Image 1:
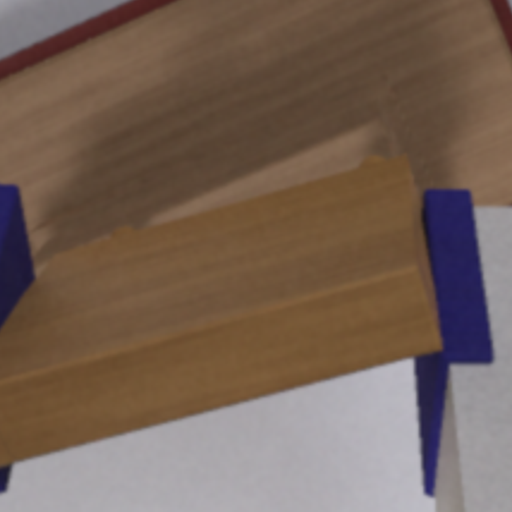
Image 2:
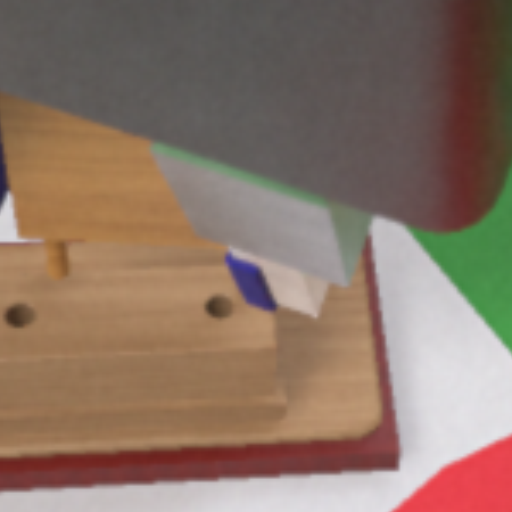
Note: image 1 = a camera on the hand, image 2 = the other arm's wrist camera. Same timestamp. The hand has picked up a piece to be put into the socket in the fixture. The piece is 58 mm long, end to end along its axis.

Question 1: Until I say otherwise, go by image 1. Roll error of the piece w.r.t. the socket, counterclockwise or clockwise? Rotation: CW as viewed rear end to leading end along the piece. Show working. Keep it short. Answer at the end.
Across its leading end, its midline runs from [112, 243] to [388, 165]
Matched to the socket, that would run from [119, 259] to [382, 148]
So it's rolled about 7° clockwise
Answer: clockwise
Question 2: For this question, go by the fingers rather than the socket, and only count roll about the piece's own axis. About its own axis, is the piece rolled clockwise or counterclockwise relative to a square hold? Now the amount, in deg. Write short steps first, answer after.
Across its leading end, its midline runs from [112, 243] to [388, 165]
Square in the fingers, that would run from [104, 201] to [394, 208]
So it's rolled about 18° counterclockwise
Answer: counterclockwise, 18°
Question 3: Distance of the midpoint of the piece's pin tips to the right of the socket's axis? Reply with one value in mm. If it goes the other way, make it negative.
0.7
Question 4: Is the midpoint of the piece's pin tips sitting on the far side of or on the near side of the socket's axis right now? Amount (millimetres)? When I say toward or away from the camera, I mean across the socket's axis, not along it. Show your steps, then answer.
Image 1: leading end at [249, 205], socket at [226, 257]
Image 2: leading end at [156, 277], socket at [120, 310]
Let g be the gap along the axis, d the offset away from image 1's camera, and s the offset to the right in image 1
s ≈ 0.7 mm
In image 1 it looks -7.8 mm out along the axis: 0.33 g + 0.94 d - 0.01 s = -7.8
In image 2 it looks 5.3 mm out along the axis: 0.62 g - 0.53 d - 0.58 s = 5.3
Solving: g = 1.6 mm, d = -8.9 mm
Answer: near side, 8.9 mm
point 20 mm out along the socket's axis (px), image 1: [209, 306]
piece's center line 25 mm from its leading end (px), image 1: [229, 262]
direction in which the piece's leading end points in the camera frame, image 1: [0.04, -0.27, 0.96]
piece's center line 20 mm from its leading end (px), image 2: [151, 205]
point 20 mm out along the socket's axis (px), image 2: [115, 238]
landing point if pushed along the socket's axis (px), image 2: [156, 282]
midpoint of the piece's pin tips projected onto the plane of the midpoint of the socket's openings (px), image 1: [250, 202]
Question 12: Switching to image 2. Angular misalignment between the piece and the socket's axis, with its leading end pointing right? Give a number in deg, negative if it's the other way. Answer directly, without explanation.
0
